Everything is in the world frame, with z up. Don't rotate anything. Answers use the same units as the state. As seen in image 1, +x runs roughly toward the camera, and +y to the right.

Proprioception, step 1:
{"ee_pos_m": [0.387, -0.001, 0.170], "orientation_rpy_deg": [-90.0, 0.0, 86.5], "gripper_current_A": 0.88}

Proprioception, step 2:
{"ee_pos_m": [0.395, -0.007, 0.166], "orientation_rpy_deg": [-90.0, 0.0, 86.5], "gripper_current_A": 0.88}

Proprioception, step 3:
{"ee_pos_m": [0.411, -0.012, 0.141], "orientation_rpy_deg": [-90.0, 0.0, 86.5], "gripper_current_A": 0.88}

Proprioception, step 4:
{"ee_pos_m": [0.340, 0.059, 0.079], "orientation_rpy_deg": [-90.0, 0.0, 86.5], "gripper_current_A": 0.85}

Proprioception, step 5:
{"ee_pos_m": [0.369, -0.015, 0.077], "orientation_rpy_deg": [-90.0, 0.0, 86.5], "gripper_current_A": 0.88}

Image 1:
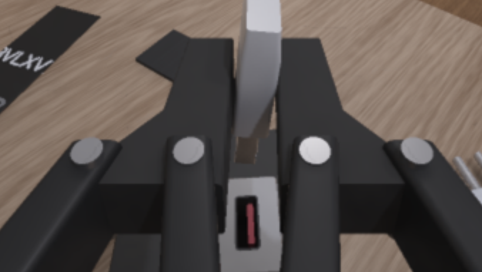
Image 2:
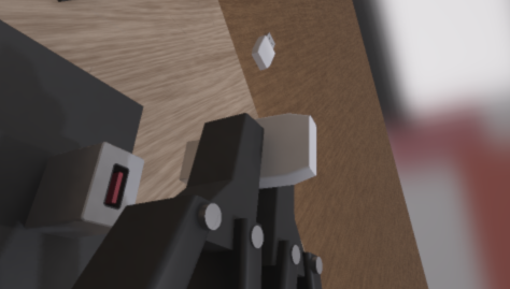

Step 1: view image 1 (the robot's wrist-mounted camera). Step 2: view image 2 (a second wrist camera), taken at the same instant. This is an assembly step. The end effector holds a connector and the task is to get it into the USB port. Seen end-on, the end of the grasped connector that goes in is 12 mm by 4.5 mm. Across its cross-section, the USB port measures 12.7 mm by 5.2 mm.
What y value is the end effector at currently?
-0.015

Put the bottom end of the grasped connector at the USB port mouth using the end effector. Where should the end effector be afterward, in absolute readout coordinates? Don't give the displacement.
[0.372, -0.015, 0.051]

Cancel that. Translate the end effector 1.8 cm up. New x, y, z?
[0.369, -0.015, 0.095]
